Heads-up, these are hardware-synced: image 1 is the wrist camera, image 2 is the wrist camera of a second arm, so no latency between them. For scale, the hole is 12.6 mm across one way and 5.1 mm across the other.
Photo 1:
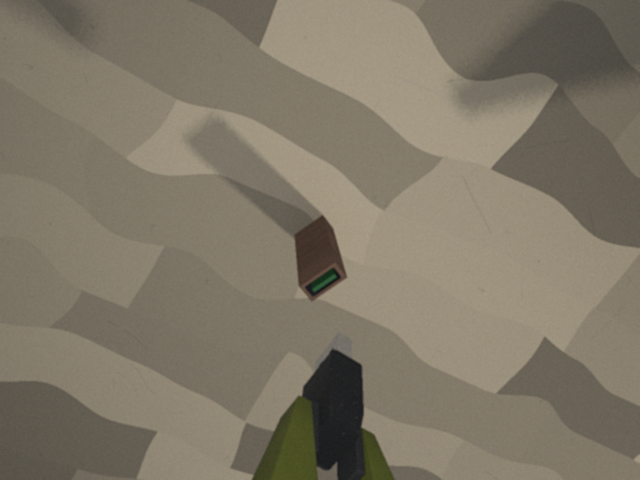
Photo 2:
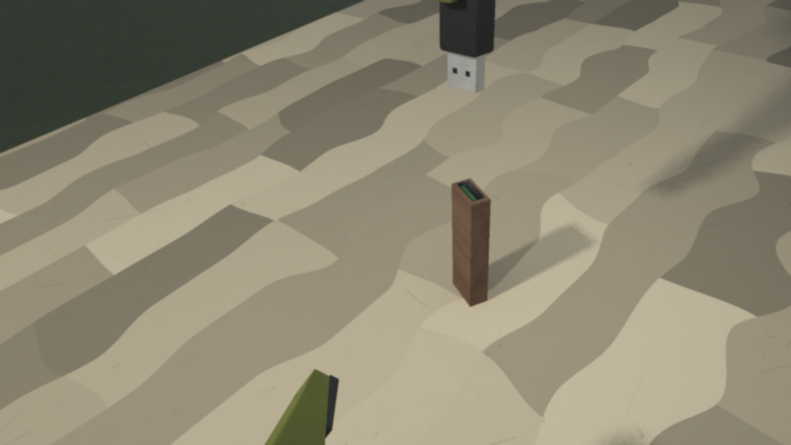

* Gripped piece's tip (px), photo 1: [333, 350]
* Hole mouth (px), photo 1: [323, 282]
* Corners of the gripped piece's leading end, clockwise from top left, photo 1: [338, 331], [352, 339], [328, 369], [315, 361]
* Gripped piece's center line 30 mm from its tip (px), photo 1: [330, 423]
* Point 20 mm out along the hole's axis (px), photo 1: [328, 310]
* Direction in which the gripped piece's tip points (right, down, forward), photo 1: [0.05, -0.37, 0.93]
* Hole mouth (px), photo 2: [470, 190]
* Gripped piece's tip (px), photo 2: [465, 88]
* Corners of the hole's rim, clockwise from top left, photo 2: [456, 183], [468, 180], [485, 197], [472, 201]
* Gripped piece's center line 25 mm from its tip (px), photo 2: [467, 7]
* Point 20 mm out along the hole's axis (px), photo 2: [471, 142]
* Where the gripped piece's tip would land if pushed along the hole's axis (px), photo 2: [465, 189]
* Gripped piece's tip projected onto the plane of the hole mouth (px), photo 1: [322, 287]

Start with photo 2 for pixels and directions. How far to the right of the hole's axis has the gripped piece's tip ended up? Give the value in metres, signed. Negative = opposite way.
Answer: -0.002

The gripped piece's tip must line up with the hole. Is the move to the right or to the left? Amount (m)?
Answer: Right, 0.002 m

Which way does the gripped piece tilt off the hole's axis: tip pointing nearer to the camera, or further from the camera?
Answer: Nearer

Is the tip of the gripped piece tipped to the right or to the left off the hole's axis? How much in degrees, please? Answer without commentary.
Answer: Left, 0.7°

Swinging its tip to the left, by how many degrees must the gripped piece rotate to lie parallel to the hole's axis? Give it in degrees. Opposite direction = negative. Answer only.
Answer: -0.7

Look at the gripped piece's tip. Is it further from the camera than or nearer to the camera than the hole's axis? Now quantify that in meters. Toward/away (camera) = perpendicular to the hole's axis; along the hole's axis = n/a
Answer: 0.000 m

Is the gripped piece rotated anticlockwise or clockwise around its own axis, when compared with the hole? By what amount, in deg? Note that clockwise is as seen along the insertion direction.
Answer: Anticlockwise, 21.2°
